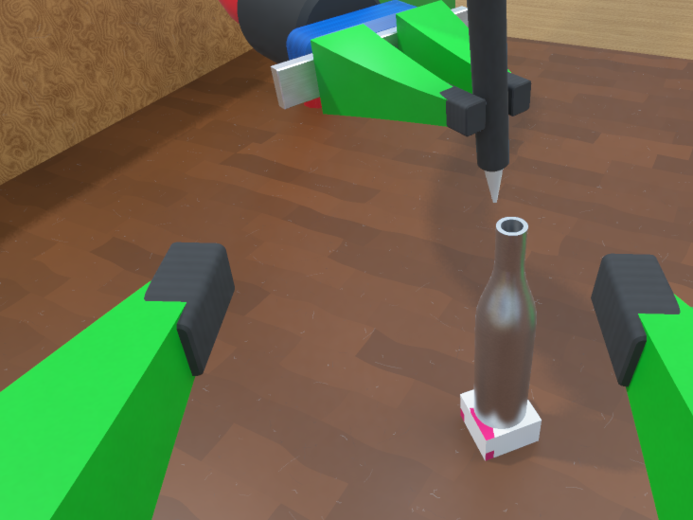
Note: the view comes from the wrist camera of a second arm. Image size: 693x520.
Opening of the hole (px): (512, 225)
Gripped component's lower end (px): (494, 201)
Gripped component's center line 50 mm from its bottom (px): (490, 93)
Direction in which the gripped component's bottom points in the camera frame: [0.13, 0.70, 0.70]
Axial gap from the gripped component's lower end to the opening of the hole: 6 mm
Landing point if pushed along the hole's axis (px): (494, 214)
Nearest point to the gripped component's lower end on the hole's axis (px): (512, 213)
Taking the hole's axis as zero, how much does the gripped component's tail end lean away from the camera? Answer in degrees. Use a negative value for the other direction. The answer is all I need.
-3
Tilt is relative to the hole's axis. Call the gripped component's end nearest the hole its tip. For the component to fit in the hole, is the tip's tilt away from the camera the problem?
Yes
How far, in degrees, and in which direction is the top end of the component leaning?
4° to the left
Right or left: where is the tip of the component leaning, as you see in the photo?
right
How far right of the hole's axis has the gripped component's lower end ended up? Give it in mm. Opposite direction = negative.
-8
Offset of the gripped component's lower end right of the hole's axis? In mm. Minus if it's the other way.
-8
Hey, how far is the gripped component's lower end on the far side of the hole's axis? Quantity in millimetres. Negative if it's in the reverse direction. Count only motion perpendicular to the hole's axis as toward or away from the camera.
8
